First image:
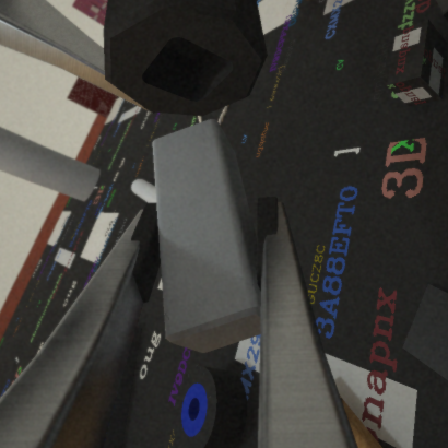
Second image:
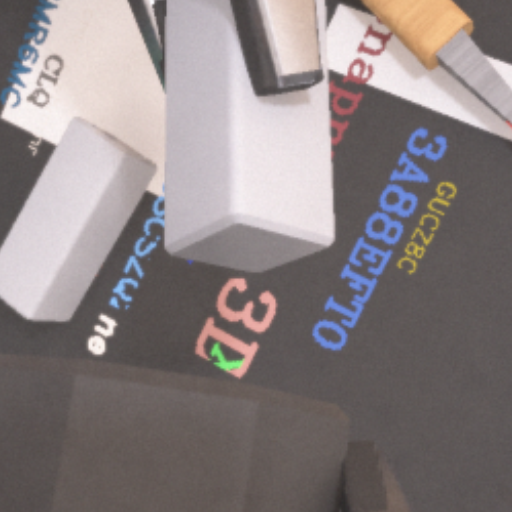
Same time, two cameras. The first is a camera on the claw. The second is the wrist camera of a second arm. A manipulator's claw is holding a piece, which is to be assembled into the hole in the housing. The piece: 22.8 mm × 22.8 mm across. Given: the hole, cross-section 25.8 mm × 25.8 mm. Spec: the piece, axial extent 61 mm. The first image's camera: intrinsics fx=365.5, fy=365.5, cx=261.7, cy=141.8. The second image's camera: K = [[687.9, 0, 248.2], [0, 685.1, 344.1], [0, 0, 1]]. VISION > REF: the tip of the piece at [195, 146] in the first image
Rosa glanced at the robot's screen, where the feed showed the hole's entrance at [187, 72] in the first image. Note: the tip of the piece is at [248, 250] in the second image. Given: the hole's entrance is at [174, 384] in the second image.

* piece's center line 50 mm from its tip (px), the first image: [219, 289]
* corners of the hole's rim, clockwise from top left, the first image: [174, 33], [237, 65], [198, 103], [138, 80]
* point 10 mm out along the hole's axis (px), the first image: [188, 93]
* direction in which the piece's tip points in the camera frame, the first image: [-0.24, -0.75, 0.62]
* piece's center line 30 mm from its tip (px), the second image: [246, 95]
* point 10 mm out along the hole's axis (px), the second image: [183, 325]
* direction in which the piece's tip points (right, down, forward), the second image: [0.02, 0.98, -0.18]
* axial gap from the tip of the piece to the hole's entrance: 25.6 mm
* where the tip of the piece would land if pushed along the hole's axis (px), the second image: [227, 393]
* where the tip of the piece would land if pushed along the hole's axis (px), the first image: [193, 90]

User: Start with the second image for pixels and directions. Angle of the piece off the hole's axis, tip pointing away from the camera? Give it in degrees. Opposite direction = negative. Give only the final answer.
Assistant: -3

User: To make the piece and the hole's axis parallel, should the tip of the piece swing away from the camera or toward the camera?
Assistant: away

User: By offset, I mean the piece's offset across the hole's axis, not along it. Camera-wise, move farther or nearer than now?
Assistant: Nearer

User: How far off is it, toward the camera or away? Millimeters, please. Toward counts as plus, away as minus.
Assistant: -3.8 mm

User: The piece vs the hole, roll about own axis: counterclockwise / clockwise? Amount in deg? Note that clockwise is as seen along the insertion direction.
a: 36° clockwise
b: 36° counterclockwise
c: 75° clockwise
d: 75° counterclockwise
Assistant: a

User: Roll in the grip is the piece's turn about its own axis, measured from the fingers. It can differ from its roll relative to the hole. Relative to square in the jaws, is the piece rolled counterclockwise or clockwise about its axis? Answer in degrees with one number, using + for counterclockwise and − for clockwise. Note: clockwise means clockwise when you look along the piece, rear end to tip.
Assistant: +11

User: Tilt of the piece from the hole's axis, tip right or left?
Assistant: right

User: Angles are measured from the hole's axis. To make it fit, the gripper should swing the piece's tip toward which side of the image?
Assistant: Left

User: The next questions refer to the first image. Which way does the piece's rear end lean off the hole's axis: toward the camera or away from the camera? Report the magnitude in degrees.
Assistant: toward, 8°
